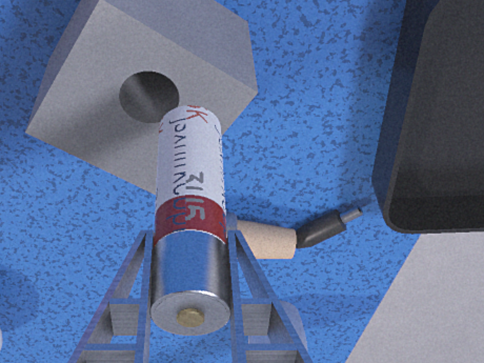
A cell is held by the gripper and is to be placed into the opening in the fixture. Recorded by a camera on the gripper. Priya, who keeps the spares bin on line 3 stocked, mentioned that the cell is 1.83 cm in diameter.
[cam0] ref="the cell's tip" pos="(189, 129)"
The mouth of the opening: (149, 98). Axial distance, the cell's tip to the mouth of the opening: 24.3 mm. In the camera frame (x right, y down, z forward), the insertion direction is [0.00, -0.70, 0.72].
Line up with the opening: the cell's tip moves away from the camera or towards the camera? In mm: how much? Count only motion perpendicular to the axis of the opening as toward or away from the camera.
Away, 5.4 mm
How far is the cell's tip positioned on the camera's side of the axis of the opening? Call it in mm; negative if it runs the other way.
5.4
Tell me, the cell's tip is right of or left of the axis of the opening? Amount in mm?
Right, 13.1 mm
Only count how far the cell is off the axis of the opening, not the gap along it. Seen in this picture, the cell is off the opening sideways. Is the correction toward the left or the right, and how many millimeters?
Toward the left, 13.1 mm
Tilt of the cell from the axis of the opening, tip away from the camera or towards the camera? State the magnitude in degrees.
Towards, 4 deg
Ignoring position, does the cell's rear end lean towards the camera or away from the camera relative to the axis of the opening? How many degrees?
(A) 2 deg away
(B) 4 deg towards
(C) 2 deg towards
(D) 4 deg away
D
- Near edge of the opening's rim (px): (149, 71)
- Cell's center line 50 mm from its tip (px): (190, 263)
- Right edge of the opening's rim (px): (179, 99)
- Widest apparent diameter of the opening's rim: 61 px
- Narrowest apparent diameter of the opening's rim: 52 px
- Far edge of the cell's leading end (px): (188, 152)
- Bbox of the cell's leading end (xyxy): [159, 104, 220, 152]
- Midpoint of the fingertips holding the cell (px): (190, 238)
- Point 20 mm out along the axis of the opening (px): (146, 133)
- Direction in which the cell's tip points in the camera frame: [0.00, -0.75, 0.66]
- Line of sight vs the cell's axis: 39 deg
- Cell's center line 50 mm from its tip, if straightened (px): (189, 252)
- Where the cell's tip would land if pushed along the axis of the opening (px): (189, 85)
